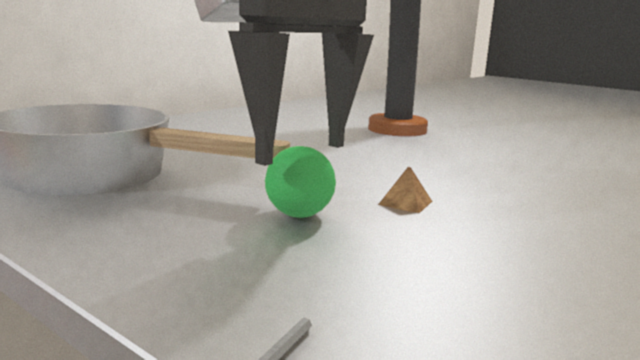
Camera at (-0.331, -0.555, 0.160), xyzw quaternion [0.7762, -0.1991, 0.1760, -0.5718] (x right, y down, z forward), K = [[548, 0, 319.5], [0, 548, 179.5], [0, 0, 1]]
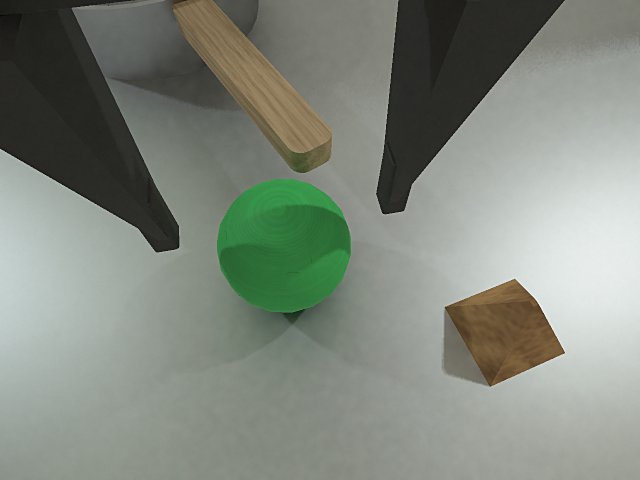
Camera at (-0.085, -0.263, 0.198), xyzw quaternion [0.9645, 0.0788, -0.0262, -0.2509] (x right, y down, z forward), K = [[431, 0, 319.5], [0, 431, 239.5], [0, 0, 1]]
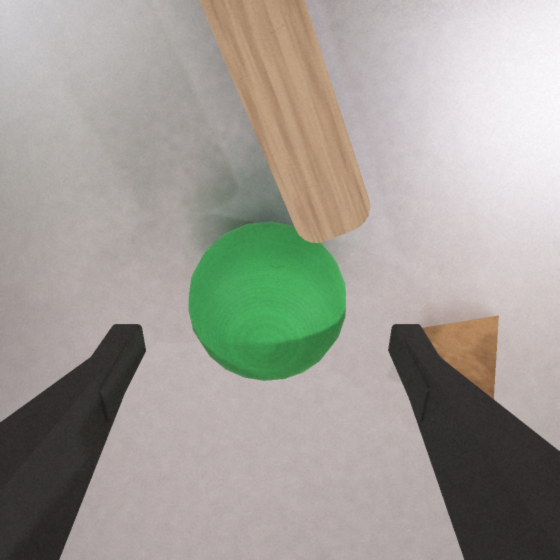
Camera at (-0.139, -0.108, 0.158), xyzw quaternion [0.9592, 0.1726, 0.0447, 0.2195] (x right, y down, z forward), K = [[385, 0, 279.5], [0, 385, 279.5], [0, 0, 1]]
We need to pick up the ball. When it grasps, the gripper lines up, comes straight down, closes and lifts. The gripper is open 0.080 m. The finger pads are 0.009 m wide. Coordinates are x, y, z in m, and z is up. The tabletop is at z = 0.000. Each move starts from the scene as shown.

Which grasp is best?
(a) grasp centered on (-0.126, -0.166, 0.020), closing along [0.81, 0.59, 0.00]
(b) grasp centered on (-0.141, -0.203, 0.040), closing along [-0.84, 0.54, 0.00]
(a)

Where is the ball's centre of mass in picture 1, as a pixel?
(300, 181)
